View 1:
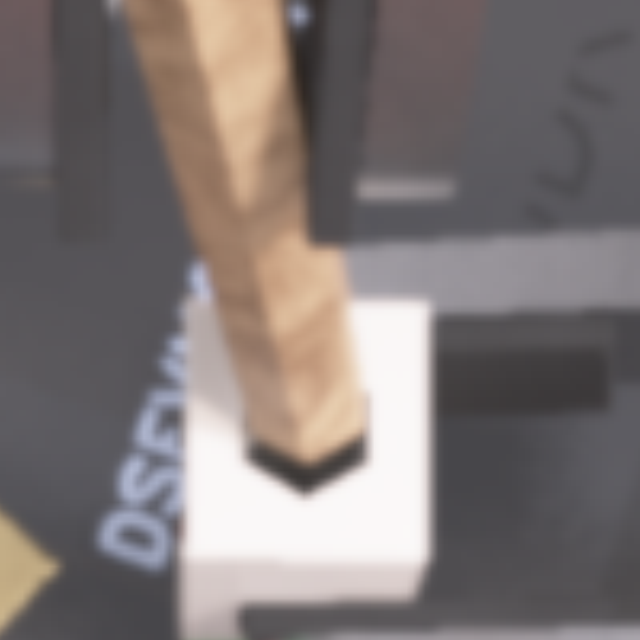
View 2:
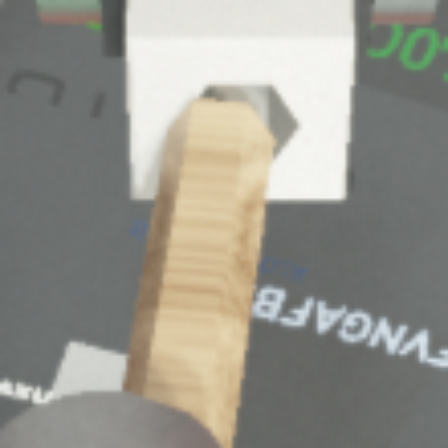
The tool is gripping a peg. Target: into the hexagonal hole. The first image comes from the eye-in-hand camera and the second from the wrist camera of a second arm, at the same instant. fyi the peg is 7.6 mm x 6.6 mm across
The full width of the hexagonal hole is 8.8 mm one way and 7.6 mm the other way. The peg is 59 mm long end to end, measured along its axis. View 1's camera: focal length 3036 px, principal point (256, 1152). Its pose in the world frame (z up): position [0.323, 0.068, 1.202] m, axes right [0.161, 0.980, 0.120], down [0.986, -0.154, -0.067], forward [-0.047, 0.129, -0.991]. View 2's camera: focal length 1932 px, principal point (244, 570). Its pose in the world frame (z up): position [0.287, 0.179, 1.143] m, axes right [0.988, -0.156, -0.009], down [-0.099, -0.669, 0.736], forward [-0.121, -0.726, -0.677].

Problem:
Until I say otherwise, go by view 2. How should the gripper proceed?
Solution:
Swing the peg's tail end 8° to the right and 8° nearer to the camera, pivoting on its leading end. Move the peg 1.3 mm to the right. Then guide it straight in.
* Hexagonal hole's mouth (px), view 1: (306, 427)
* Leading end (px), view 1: (307, 401)
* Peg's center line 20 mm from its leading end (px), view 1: (269, 244)
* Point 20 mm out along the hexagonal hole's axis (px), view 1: (322, 321)
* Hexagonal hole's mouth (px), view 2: (239, 126)
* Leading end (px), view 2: (221, 133)
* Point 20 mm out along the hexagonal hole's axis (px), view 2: (244, 330)
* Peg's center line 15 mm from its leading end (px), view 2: (194, 305)
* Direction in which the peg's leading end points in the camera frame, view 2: [0.11, -0.87, 0.48]
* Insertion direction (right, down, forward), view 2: [-0.02, -0.80, 0.61]
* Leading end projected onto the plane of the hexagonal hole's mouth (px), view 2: (221, 125)
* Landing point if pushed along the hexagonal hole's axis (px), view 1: (307, 405)
